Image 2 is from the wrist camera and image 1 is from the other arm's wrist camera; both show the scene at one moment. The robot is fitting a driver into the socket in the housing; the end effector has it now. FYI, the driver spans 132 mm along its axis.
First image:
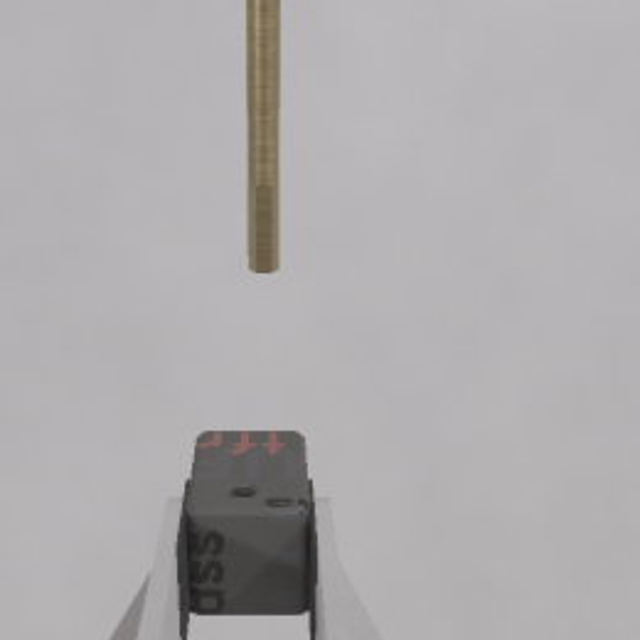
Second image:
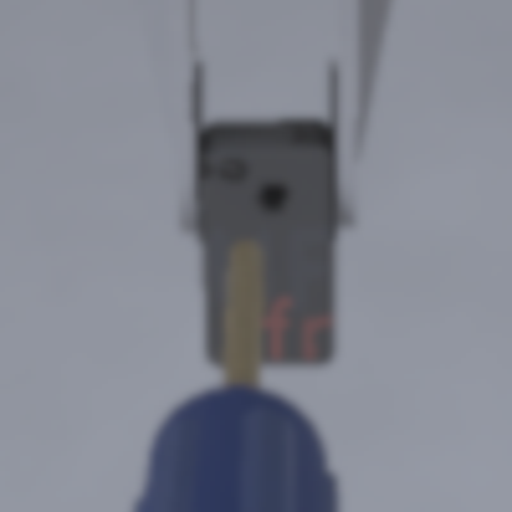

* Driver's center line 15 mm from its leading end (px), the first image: (263, 137)

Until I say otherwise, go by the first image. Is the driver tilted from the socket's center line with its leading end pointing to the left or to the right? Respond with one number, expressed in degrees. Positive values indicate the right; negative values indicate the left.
0
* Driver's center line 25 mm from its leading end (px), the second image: (243, 326)

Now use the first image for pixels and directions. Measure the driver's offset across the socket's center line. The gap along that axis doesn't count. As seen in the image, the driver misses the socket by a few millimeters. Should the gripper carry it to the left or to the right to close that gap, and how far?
To the left, 2.9 mm

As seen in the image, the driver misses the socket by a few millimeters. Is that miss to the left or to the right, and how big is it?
To the right, 2.9 mm
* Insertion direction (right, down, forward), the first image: [0.00, 0.88, 0.48]
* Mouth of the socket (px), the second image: (274, 198)
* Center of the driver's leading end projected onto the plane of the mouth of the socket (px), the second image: (249, 182)
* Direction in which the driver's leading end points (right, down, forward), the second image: [0.01, -0.48, 0.88]

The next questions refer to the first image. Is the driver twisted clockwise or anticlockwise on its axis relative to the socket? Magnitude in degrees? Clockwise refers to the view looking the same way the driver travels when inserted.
Hard to tell from this view: somewhere between 25 degrees clockwise and 12 degrees anticlockwise. A closer look or another angle would help.
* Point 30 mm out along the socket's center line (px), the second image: (274, 272)
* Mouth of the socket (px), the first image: (241, 490)
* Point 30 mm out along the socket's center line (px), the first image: (239, 264)
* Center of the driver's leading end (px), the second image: (246, 253)
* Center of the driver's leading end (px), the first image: (263, 270)
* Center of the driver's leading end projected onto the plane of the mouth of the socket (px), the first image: (264, 497)
